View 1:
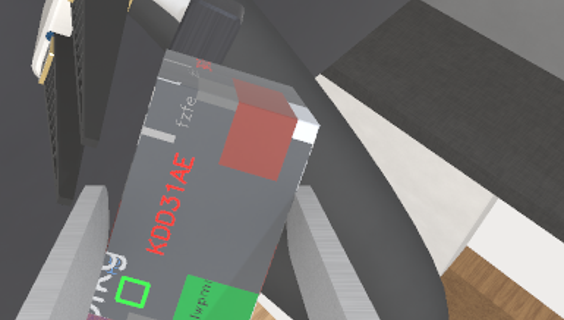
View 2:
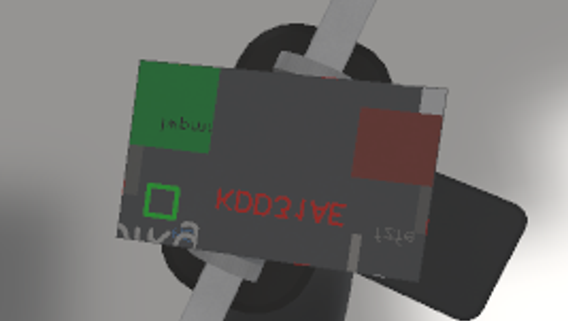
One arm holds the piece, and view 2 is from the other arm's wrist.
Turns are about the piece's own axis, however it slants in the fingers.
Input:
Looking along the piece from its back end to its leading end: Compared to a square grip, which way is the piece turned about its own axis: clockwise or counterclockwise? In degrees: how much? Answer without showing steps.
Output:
clockwise, 17 degrees

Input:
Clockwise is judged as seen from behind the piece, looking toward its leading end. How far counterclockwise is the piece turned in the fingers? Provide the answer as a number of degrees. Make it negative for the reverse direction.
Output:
-17

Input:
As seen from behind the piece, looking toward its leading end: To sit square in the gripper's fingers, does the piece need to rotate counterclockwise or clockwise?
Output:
counterclockwise

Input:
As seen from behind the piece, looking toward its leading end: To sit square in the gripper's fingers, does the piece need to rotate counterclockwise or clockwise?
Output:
counterclockwise
